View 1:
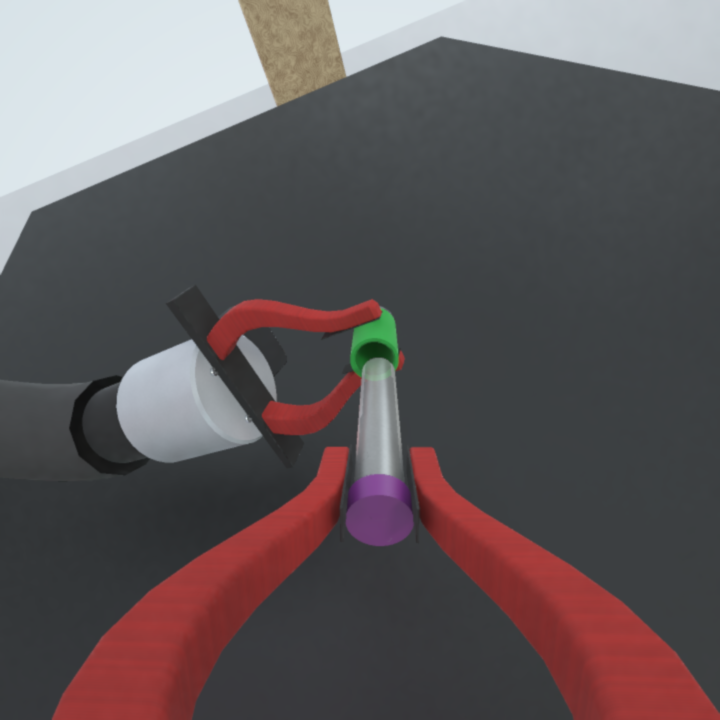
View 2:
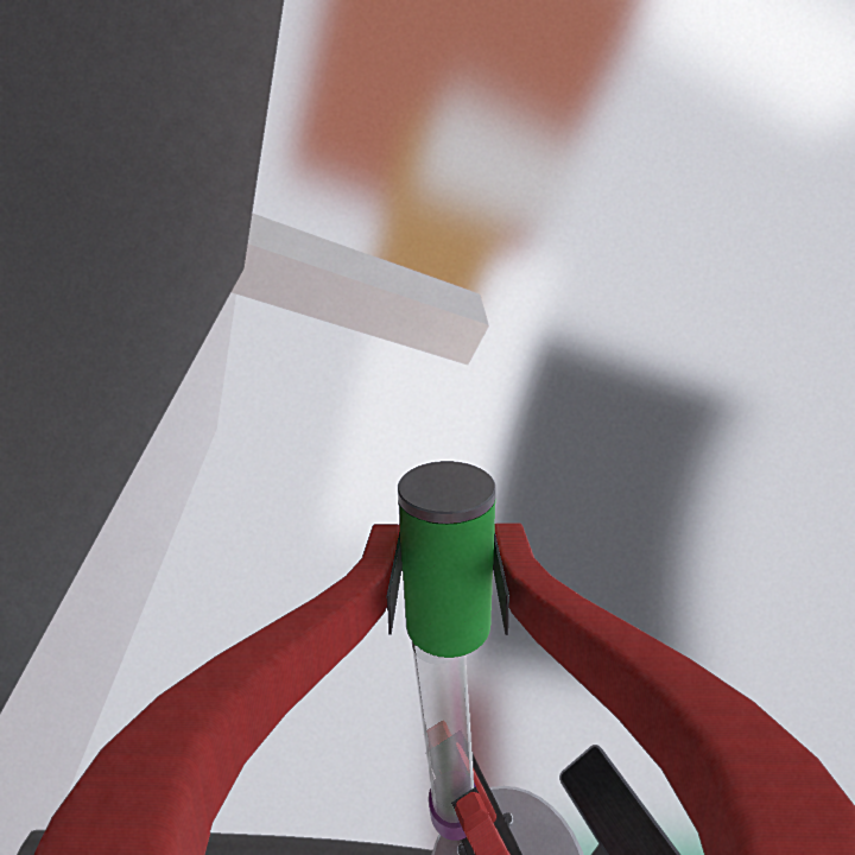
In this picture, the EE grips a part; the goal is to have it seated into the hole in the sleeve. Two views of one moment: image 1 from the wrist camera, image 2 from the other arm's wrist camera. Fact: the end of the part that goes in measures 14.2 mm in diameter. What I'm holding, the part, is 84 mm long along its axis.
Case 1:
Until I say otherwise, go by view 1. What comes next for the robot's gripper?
Swing the part's tail end 3 degrees away from the camera, pivoting on its leading end. Shift the part 1.8 mm left and 2.2 mm towards the camera. Then push it straight in.
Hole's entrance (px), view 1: (374, 360)
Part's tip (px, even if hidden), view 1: (378, 371)
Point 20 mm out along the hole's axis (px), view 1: (374, 383)
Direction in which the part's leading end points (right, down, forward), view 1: [0.04, -0.41, 0.91]
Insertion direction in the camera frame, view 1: [0.04, -0.46, 0.88]
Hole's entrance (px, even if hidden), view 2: (448, 621)
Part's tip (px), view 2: (437, 637)
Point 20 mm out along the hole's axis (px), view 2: (448, 675)
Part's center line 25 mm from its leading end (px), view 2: (443, 698)
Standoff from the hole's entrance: 6.7 mm
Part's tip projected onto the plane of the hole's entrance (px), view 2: (437, 619)
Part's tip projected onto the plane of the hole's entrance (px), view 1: (378, 364)
